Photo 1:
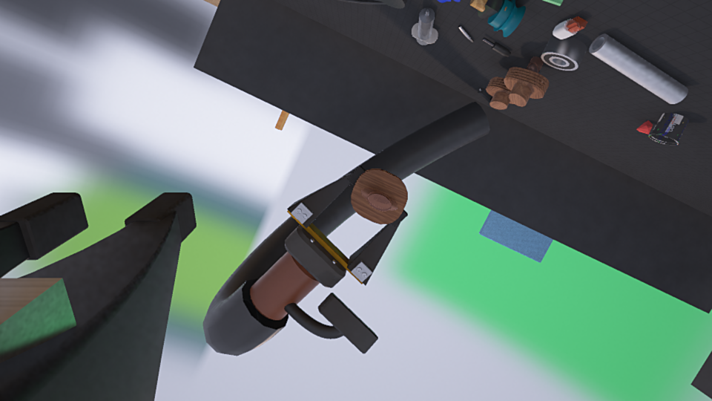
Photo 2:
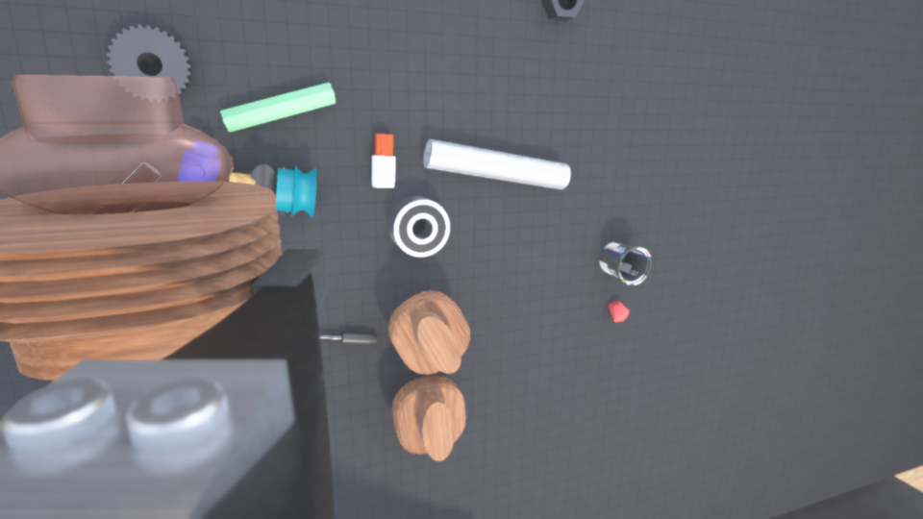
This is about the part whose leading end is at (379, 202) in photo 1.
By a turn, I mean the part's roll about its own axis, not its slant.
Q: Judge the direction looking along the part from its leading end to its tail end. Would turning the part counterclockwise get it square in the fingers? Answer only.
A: No
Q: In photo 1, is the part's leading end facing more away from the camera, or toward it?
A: Toward
